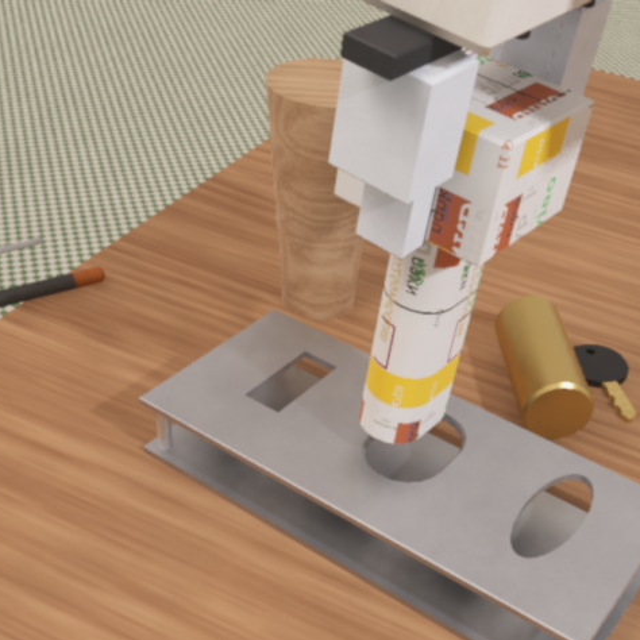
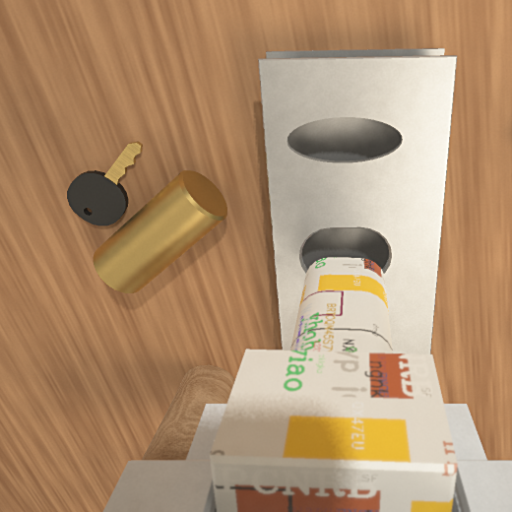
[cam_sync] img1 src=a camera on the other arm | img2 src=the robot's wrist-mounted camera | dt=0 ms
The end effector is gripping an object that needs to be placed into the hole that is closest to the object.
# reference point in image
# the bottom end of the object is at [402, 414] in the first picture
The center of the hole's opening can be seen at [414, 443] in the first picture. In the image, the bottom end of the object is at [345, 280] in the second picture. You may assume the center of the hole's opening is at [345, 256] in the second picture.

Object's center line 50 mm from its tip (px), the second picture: [341, 353]
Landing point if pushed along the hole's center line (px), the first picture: [399, 434]
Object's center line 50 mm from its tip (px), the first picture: [430, 290]

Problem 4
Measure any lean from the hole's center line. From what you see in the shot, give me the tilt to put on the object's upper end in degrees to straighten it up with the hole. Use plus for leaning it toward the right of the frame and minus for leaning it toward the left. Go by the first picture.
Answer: -4.6°

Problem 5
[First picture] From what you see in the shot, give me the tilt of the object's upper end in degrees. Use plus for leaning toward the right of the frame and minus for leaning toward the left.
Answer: 4.6°
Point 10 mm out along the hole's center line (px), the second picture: [346, 268]

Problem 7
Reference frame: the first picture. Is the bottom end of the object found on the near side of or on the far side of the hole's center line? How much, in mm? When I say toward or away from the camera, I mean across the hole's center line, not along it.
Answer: Far side, 3.4 mm

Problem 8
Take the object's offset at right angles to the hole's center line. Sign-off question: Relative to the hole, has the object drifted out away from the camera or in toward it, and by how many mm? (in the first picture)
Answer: Out away from the camera, 3.4 mm
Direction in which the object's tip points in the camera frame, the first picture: [-0.17, 0.76, 0.62]
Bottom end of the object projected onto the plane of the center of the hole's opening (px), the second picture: [344, 269]

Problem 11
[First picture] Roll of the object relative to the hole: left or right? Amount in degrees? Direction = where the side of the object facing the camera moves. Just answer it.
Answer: Left, 1.0°
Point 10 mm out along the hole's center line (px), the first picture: [417, 420]
